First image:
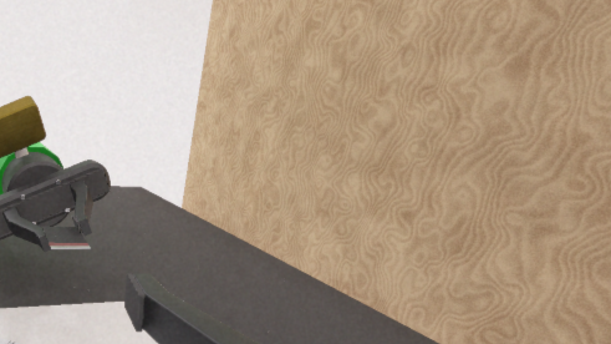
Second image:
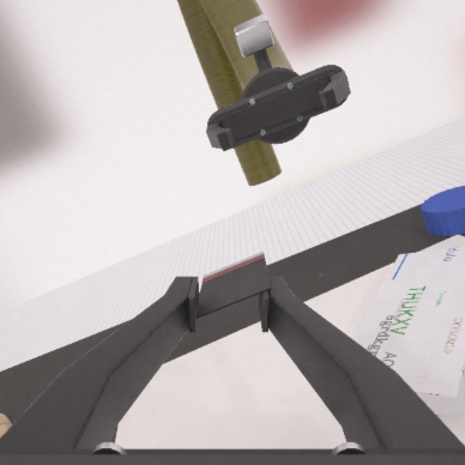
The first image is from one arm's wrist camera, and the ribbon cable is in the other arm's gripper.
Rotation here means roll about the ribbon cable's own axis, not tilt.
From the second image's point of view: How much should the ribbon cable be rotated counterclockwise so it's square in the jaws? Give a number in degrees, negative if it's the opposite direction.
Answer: -23

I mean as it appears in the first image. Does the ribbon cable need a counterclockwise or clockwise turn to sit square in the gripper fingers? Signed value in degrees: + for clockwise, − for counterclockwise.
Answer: -23

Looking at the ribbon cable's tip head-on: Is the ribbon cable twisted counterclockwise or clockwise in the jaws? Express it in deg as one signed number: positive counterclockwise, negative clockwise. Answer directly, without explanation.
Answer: -23

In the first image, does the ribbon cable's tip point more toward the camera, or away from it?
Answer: toward
